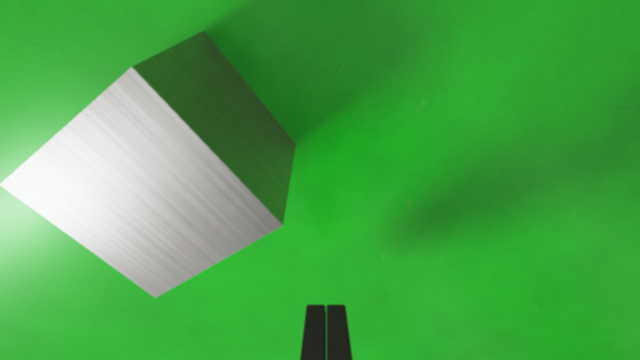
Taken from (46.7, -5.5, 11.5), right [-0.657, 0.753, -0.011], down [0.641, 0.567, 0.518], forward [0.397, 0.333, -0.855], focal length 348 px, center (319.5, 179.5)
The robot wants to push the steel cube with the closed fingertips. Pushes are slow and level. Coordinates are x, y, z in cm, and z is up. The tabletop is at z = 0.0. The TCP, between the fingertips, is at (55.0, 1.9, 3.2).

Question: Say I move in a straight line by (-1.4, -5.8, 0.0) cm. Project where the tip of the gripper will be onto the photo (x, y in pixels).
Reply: (211, 217)

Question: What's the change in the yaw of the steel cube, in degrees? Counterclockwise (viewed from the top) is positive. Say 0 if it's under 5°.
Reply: 0
